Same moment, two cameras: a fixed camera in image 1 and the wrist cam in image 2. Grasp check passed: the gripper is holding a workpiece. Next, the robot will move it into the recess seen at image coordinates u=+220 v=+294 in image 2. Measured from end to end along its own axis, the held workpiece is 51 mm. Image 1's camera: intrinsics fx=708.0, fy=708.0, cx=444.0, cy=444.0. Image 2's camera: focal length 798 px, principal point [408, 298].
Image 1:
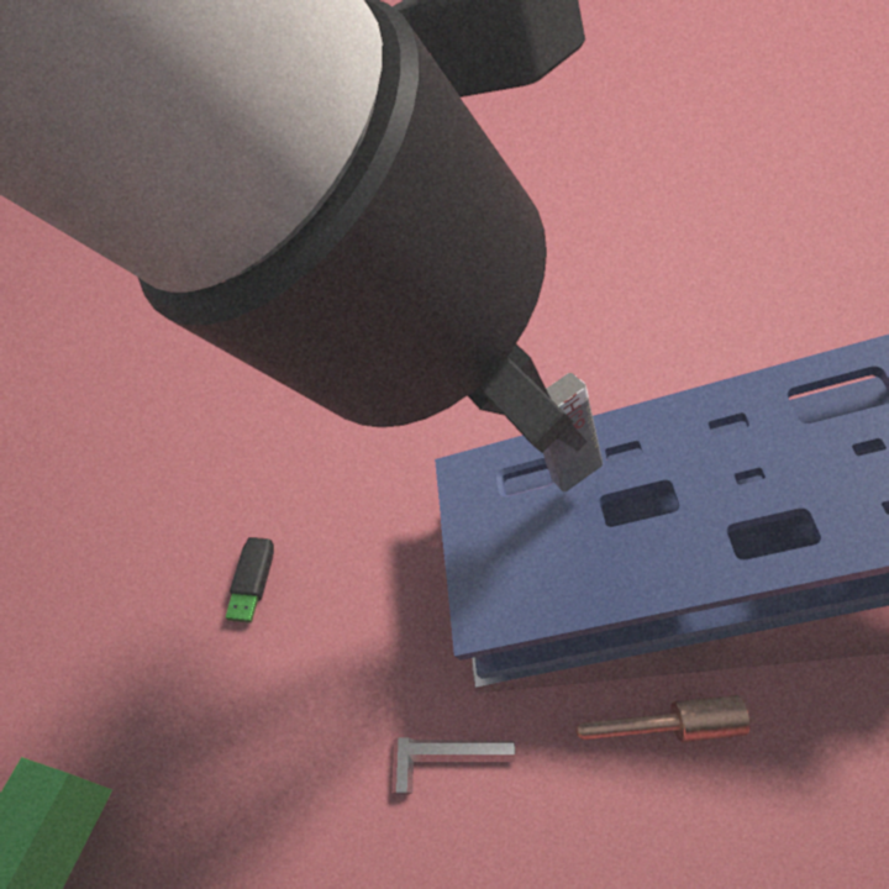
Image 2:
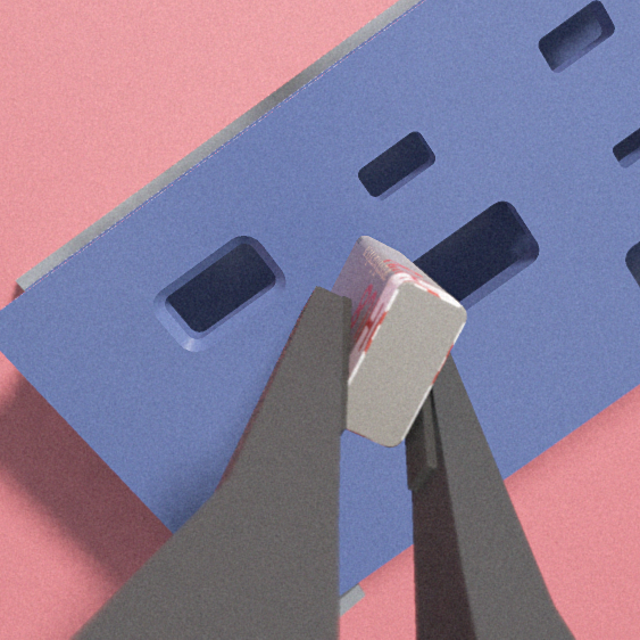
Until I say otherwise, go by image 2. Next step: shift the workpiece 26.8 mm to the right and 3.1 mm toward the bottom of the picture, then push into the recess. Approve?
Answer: No. That move goes the wrong way. Tilt the workpiece's rear end 4° toward the bottom of the picture, pivoting on its tip. Twist it 27° clockwise, as seen from its rear end. Shift the workpiece 26.8 mm to the left and 3.1 mm toward the bottom of the picture. Then guide it straight in.
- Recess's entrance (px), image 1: [525, 477]
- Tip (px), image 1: [577, 471]
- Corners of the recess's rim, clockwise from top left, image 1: [499, 473], [546, 460], [551, 481], [503, 494]
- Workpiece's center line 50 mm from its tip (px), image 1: [556, 395]
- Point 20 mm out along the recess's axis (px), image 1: [513, 454]
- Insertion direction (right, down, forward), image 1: [0.33, 0.52, 0.79]
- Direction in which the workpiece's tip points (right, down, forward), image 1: [0.29, 0.57, 0.77]
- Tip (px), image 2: [359, 293]
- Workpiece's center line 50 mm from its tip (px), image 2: [398, 364]
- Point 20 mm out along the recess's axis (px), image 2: [211, 322]
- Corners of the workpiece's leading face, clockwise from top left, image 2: [360, 232], [407, 255], [357, 352], [310, 330]
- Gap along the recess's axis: 14.8 mm
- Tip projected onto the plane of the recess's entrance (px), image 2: [352, 275]
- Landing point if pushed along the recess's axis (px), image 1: [583, 488]
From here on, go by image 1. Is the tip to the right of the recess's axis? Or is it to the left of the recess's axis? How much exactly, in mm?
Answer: Right, 21.1 mm
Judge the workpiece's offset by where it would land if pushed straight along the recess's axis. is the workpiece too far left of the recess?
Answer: no
